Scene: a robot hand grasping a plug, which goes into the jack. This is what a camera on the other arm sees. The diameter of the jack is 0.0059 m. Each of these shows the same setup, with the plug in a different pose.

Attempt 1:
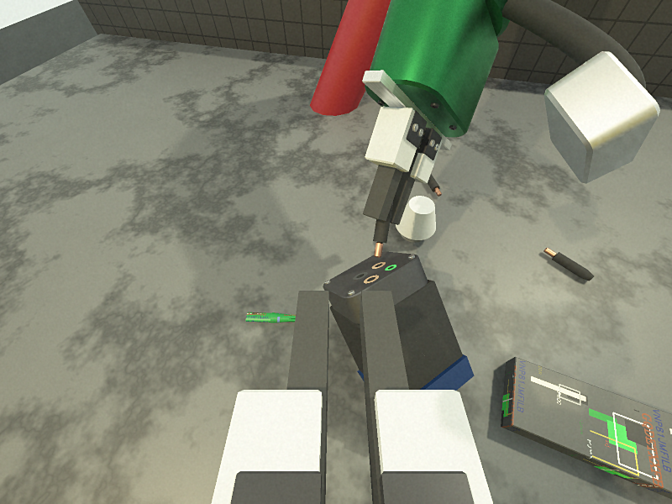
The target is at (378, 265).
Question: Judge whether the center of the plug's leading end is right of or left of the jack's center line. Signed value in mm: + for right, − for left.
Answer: 1.4

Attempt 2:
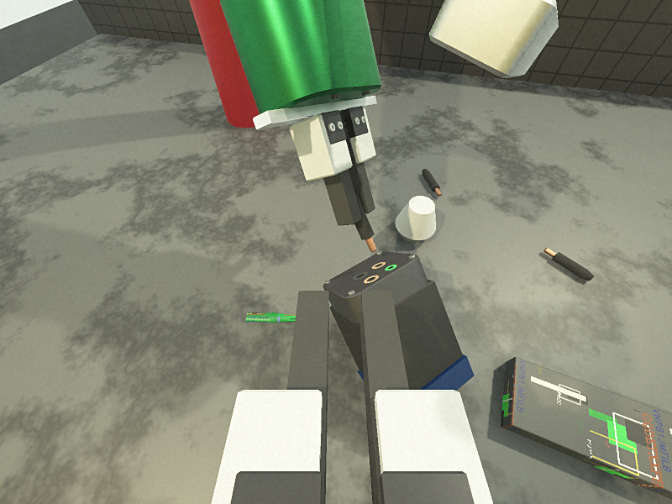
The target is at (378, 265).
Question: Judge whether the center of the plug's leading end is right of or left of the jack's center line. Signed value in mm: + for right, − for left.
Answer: 1.0

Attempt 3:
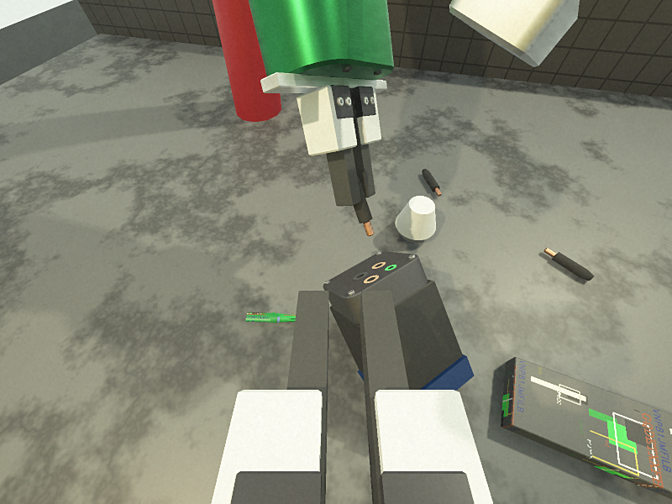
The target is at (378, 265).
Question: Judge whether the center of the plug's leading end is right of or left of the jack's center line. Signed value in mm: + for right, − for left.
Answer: 3.2

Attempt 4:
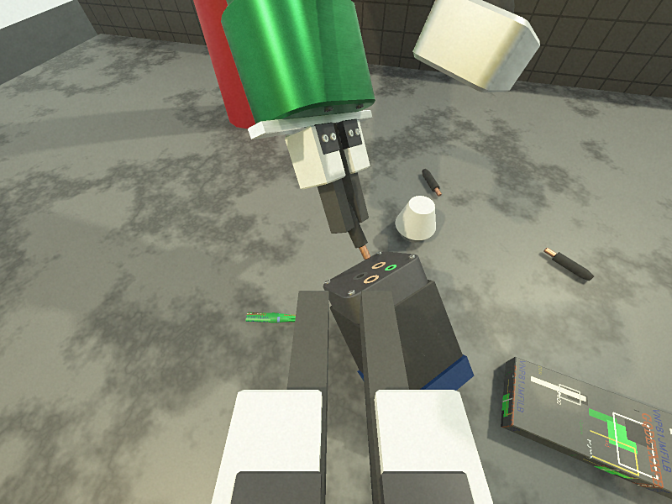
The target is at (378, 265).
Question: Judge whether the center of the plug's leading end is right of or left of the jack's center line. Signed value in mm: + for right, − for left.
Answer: -5.4

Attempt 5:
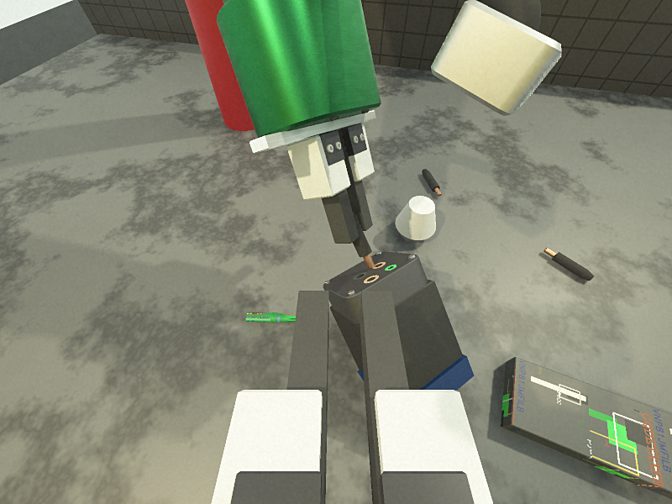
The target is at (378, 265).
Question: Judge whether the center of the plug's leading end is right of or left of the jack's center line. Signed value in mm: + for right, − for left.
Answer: -5.2

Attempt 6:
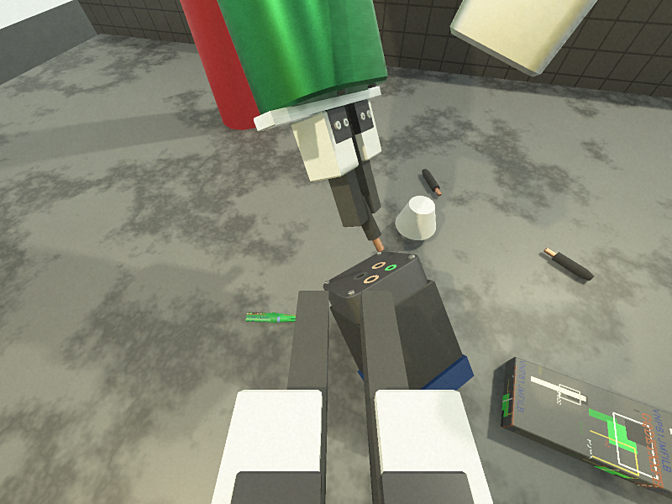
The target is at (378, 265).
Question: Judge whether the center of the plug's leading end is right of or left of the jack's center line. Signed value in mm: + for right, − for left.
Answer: 5.6

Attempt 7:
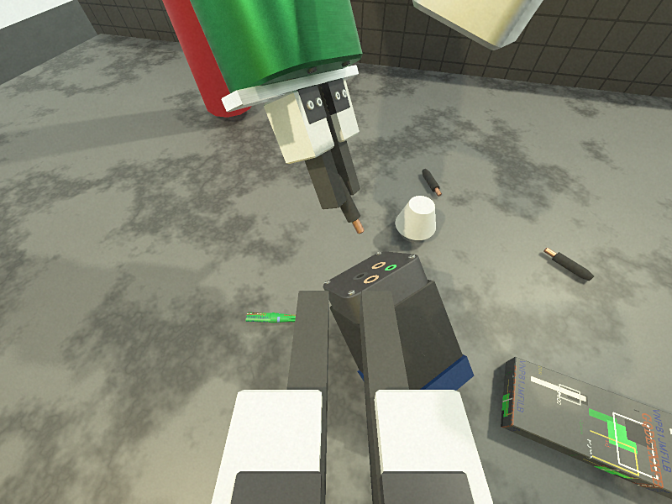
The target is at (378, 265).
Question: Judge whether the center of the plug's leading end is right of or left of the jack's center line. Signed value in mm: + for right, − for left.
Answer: -2.3

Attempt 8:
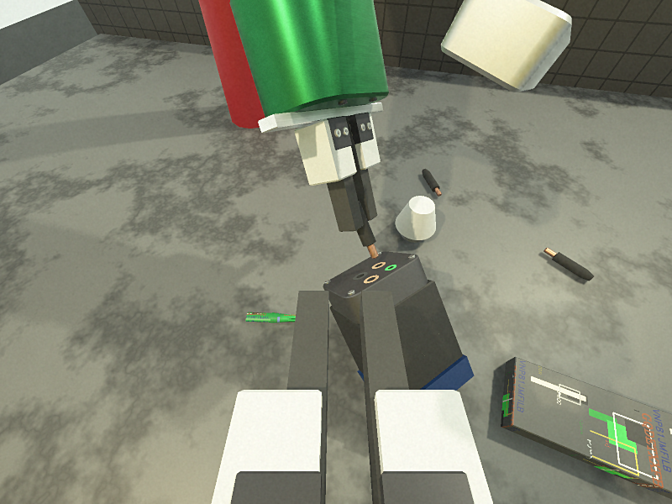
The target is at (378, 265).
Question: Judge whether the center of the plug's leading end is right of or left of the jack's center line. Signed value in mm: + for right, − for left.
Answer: 0.0
